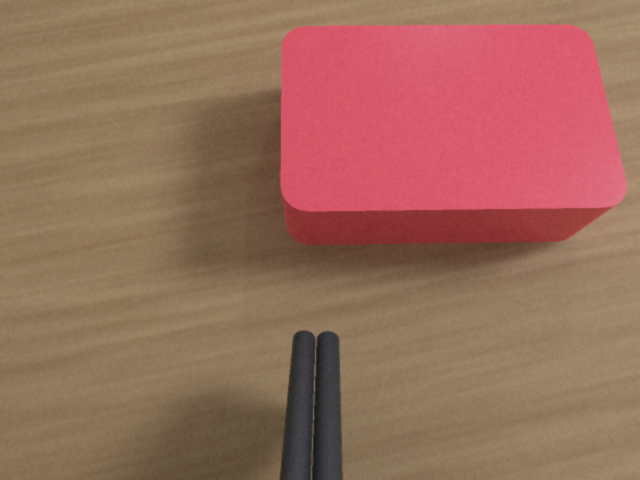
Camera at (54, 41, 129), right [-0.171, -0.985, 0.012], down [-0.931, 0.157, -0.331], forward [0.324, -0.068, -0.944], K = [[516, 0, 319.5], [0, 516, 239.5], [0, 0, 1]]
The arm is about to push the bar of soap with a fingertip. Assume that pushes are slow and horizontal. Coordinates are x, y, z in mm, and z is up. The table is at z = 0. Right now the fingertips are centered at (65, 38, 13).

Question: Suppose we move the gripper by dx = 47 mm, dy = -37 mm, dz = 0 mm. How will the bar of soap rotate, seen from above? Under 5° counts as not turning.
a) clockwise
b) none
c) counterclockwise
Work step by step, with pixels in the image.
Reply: The push goes from (315, 367) to (428, 155).
In the image, it goes mostly up.
The center of mass is at (435, 136). Projected to the push's height, it's at (436, 132).
The push's line passes through the center of mass.
Pushing up, through the center of mass, slides it with almost no turn.
Answer: b

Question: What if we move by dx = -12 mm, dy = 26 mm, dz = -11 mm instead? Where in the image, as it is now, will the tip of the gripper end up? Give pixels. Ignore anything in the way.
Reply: (212, 446)

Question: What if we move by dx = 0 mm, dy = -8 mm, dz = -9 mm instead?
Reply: (347, 365)

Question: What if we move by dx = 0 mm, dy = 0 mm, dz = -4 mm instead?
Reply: (315, 369)
